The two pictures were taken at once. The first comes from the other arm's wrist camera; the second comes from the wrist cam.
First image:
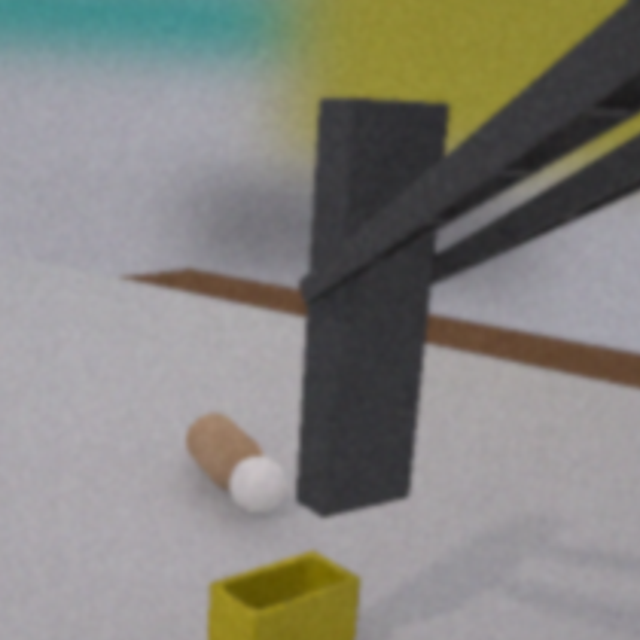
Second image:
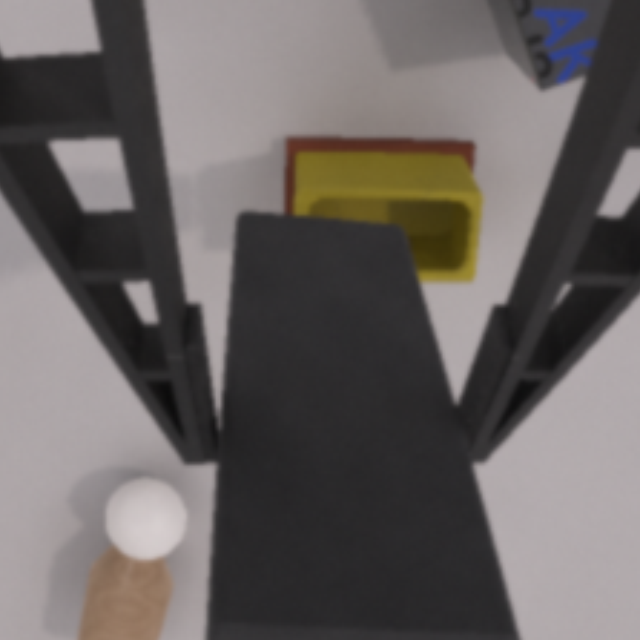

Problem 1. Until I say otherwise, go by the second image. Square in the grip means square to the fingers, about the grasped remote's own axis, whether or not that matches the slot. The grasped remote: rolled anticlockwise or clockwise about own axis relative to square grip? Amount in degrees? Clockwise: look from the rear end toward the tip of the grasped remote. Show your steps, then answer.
Across its tip, its midline runs from (237, 242) to (396, 256)
Square in the fingers, that would run from (237, 250) to (397, 249)
So it's rolled about 6° clockwise
Final answer: 6° clockwise
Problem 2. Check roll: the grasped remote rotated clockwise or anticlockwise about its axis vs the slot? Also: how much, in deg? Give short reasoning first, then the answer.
Across its tip, its midline runs from (237, 242) to (396, 256)
Matched to the slot, that would run from (237, 250) to (397, 249)
So it's rolled about 6° clockwise
Final answer: 6° clockwise
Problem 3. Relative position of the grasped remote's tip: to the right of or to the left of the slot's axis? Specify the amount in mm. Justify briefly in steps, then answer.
Tip at (317, 249), slot at (389, 236)
Gap along the axis ≈ 24.3 mm
Pushed straight in, it lands at (314, 204)
Its miss has a component of 68.4 px to the left
Scale that way ≈ 4.61 px/mm
Offset = 68.4 / 4.61 = 14.8 mm
Final answer: 14.8 mm left
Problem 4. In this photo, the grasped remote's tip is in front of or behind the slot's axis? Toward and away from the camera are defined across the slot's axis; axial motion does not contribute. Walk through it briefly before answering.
The second image: tip at (317, 249), slot at (389, 236)
The first image: tip at (352, 500), slot at (286, 580)
Let g be the gap along the axis, d the offset away from the second image's camera, and s the offset to the right in the second image
s ≈ -14.8 mm
In the second image it looks -0.9 mm out along the axis: 0.4 g + 0.91 d + 0.08 s = -0.9
In the first image it looks 23.9 mm out along the axis: 0.88 g + 0.29 d - 0.37 s = 23.9
Solving: g = 24.4 mm, d = -10.4 mm
Final answer: In front
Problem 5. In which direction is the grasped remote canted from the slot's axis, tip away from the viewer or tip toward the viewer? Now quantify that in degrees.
0°
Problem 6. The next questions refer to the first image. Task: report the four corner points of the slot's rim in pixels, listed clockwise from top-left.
(218, 583), (313, 553), (351, 576), (255, 610)
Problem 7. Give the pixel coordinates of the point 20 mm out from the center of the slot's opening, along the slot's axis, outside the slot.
(290, 517)
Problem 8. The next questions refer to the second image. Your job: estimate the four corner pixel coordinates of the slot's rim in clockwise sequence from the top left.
(308, 199), (472, 202), (465, 273), (307, 271)
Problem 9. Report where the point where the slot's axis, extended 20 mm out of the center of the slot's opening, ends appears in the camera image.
(398, 275)
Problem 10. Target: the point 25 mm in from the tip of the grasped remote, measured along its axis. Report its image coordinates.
(323, 308)
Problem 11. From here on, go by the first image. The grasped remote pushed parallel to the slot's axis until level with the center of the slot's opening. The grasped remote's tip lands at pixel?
(346, 576)
